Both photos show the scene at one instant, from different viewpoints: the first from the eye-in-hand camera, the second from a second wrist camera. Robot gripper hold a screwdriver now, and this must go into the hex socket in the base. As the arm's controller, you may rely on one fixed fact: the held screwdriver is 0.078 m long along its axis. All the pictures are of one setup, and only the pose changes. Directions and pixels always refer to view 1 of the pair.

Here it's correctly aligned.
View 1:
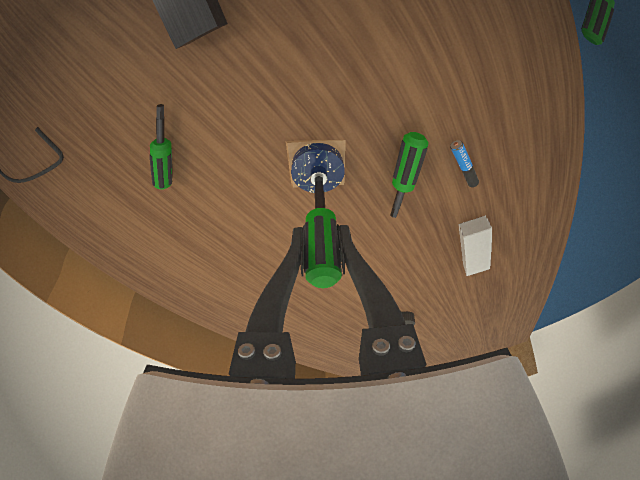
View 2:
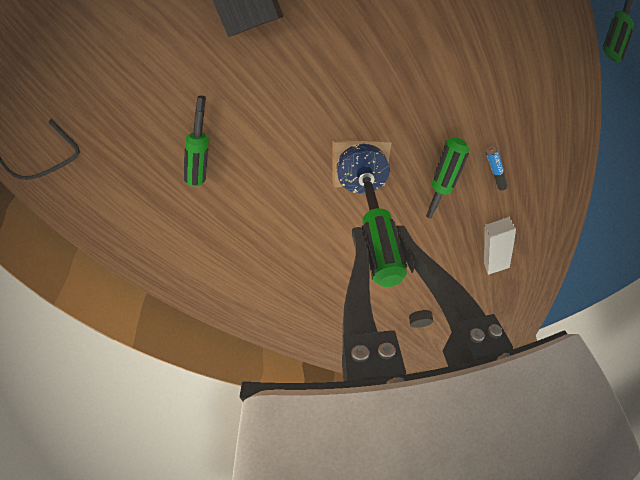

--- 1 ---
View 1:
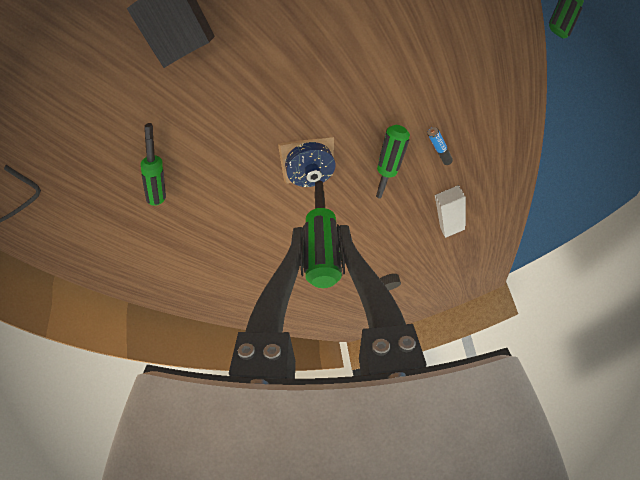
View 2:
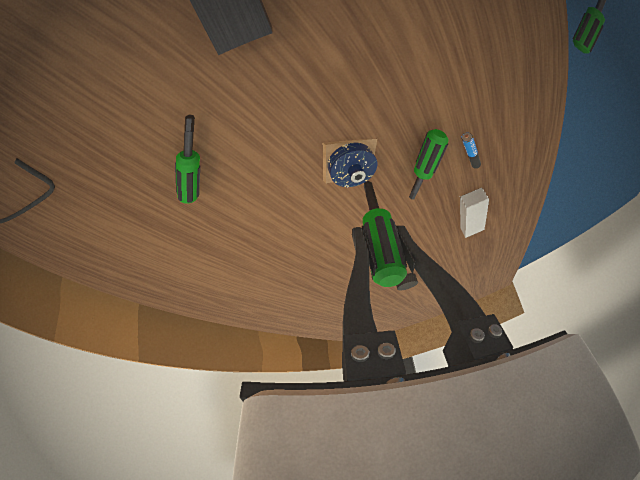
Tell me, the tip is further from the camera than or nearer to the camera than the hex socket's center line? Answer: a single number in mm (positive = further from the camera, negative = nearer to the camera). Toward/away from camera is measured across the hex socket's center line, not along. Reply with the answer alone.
-10
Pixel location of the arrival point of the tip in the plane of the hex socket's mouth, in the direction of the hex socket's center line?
(313, 167)

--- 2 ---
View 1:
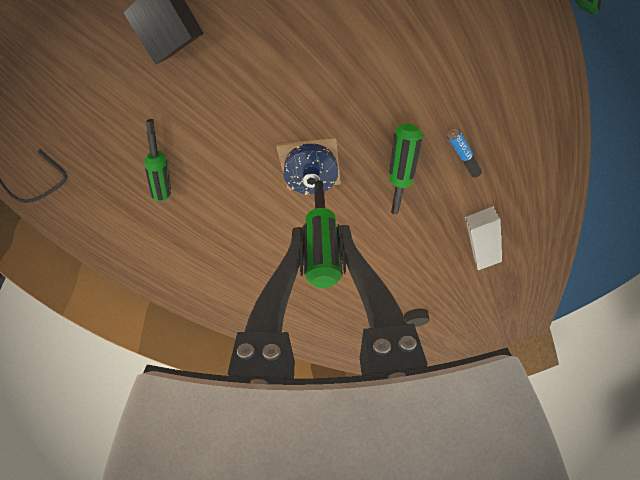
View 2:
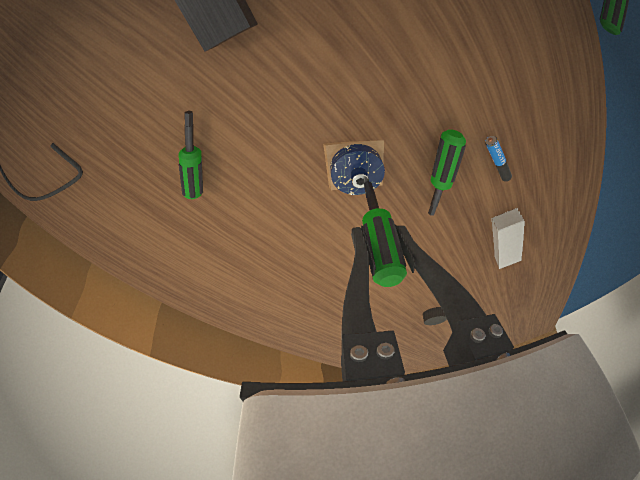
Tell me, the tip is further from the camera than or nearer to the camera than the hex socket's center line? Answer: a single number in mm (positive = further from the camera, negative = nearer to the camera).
+2
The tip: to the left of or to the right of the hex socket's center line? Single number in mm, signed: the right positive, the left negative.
+5
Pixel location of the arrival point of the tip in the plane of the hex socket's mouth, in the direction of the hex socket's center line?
(318, 183)

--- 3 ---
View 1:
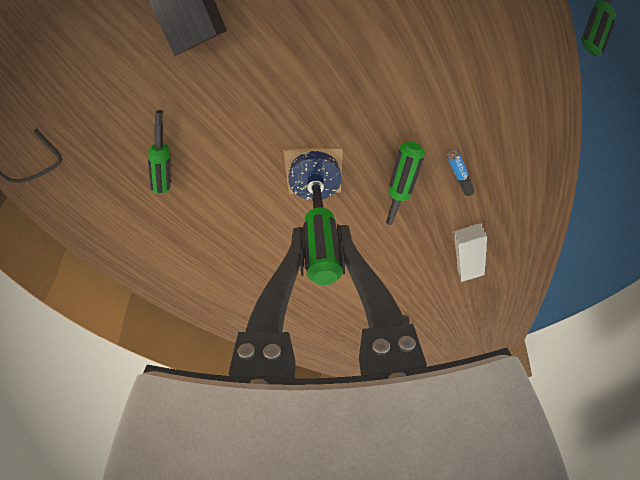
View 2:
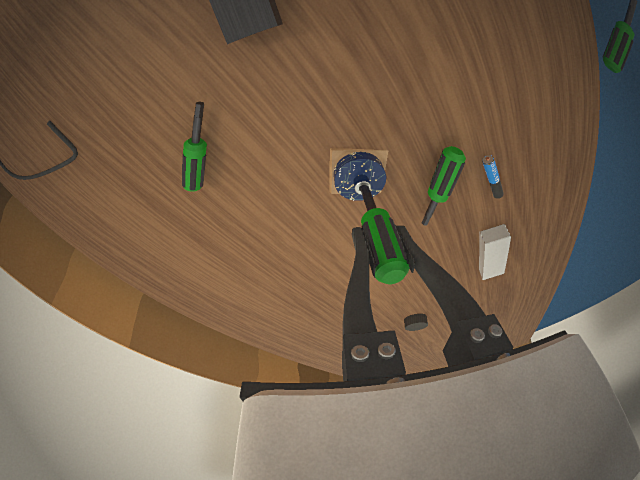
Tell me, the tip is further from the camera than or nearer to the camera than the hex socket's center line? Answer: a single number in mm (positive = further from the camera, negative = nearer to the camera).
-2
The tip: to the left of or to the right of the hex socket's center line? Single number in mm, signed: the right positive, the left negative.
0
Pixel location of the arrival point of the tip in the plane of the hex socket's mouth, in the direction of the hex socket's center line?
(316, 185)

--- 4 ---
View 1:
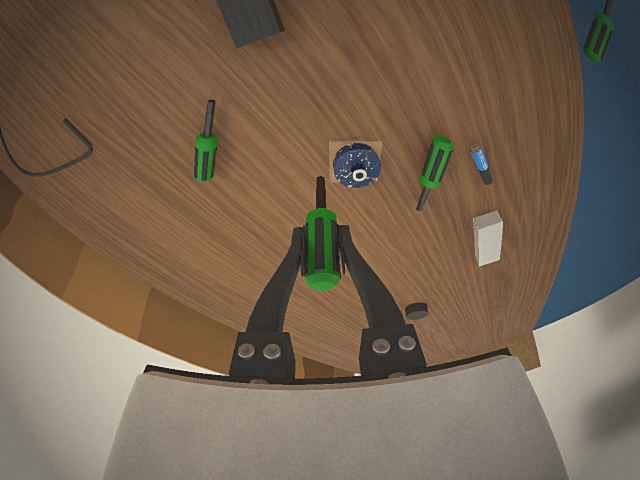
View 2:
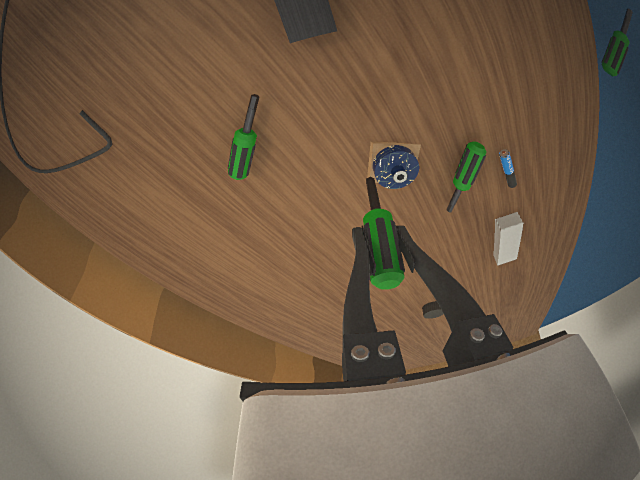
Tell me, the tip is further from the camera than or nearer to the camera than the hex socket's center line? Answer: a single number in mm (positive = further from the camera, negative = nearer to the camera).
-20
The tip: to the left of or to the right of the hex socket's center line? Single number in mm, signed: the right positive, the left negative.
-29
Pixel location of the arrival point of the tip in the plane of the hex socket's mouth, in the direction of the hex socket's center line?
(319, 160)

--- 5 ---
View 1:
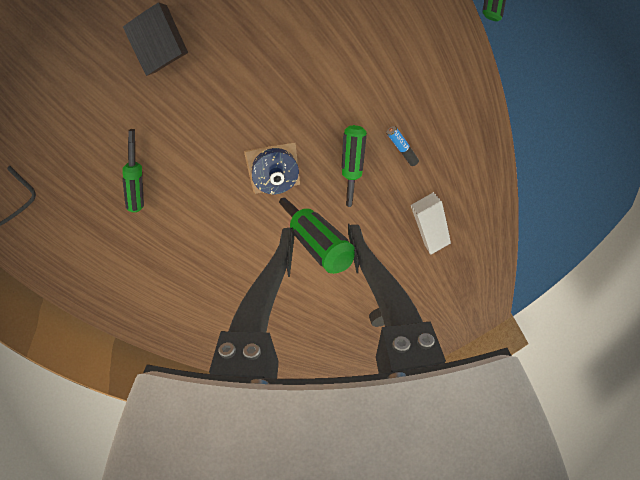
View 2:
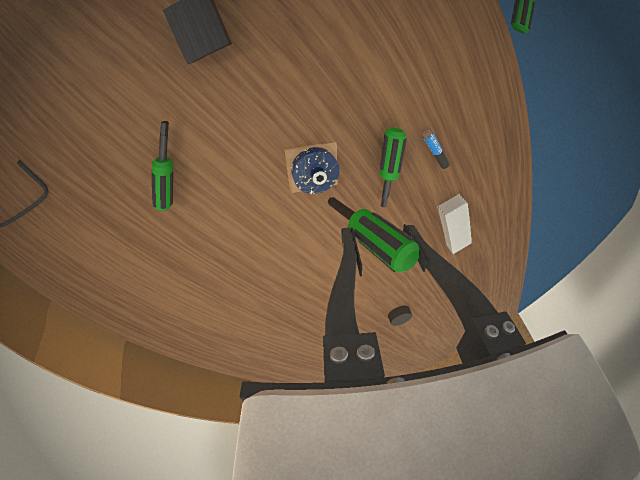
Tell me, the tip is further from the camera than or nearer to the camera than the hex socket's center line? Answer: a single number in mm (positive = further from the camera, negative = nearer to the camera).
+2
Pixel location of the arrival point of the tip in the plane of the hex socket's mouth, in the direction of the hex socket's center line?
(277, 181)
